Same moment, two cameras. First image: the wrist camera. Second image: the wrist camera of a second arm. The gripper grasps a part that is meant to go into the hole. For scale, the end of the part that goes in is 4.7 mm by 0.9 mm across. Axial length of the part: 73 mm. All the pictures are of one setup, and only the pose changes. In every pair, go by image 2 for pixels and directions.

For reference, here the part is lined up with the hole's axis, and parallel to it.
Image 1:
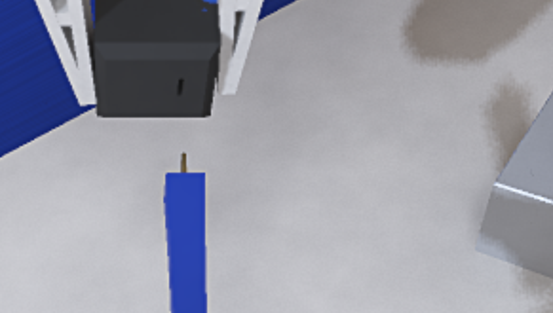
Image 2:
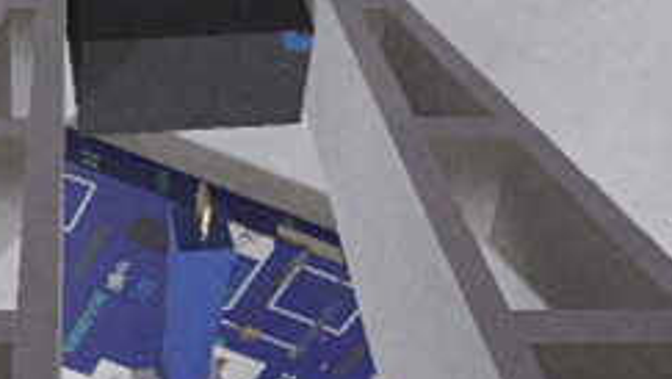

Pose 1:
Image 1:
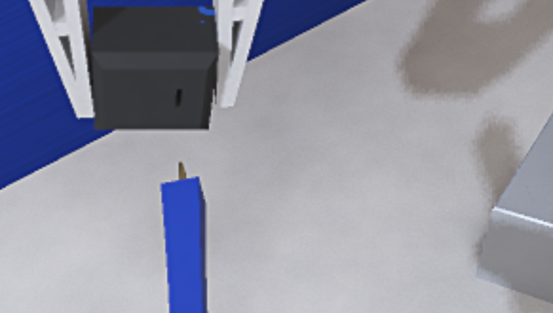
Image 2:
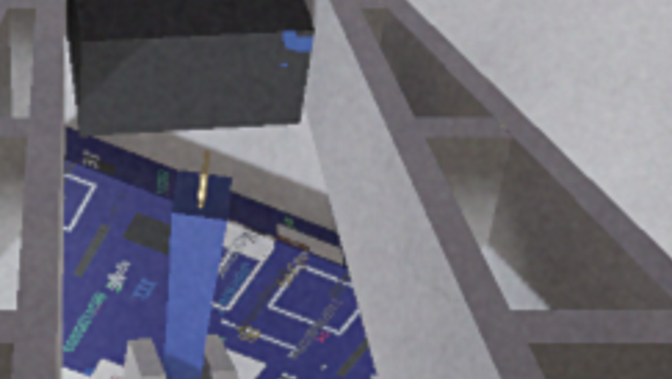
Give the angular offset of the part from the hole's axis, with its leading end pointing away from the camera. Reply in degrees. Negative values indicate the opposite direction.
0.0
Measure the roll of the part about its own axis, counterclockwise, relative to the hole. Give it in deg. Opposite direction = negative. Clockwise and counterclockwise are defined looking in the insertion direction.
15.7

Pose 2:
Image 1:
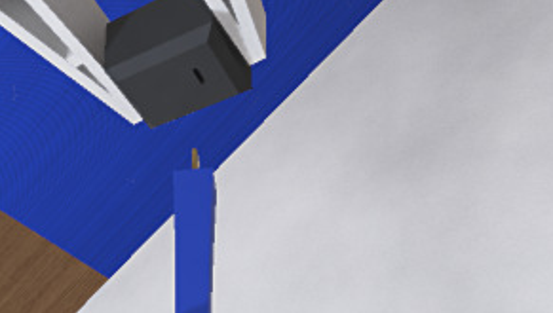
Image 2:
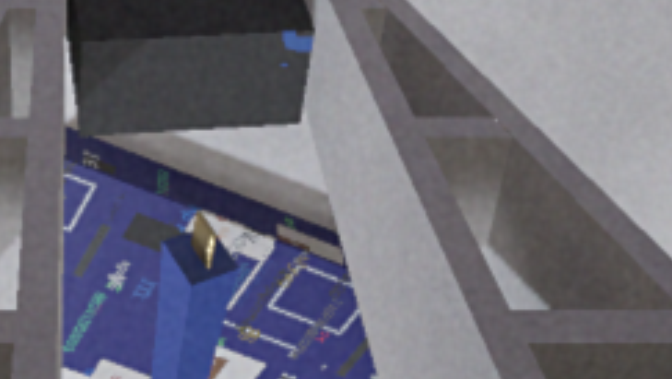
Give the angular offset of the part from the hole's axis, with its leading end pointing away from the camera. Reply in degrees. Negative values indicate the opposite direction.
-0.5
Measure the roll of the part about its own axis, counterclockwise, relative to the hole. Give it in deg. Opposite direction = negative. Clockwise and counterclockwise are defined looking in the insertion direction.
-19.7
